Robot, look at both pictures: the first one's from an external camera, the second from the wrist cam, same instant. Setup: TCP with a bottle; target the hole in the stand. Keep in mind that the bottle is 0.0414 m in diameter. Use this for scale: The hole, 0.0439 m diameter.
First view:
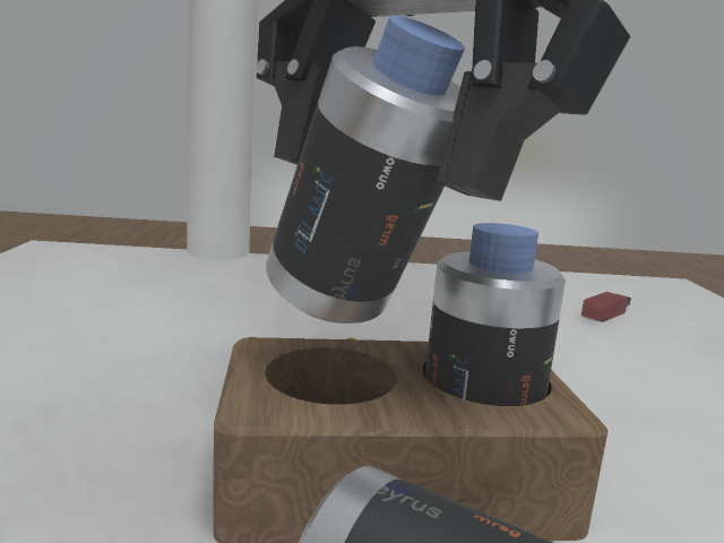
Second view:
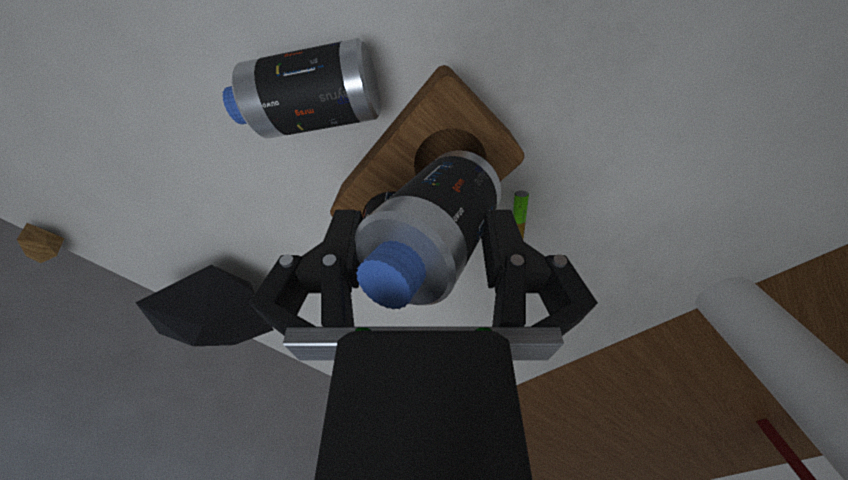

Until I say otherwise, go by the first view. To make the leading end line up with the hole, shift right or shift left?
right
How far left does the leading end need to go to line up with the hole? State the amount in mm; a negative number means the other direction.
-3.4
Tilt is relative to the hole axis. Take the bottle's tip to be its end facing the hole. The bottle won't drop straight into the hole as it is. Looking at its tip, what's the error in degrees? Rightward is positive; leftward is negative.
-15°
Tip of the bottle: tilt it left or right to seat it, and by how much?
Right by 15°
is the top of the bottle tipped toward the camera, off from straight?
yes
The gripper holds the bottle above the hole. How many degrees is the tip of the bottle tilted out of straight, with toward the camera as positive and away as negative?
-19°
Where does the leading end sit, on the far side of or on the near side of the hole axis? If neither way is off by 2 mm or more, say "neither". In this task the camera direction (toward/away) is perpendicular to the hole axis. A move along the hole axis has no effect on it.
far side
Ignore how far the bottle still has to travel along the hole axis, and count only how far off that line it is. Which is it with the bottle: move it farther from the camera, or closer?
Move it closer to the camera, 3.0 mm.
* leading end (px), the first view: [326, 284]
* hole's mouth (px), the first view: [331, 373]
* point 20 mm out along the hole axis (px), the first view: [335, 316]
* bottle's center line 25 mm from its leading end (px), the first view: [351, 220]
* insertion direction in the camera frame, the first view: [-0.07, 0.96, 0.26]
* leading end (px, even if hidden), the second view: [462, 188]
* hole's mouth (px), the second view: [450, 165]
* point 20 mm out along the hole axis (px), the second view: [452, 180]
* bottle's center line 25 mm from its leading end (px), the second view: [445, 209]
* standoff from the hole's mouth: 29.9 mm
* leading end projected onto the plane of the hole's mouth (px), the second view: [457, 164]
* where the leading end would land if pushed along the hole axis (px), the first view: [321, 368]
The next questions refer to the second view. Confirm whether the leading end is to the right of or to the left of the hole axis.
right
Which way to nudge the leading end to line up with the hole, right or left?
left
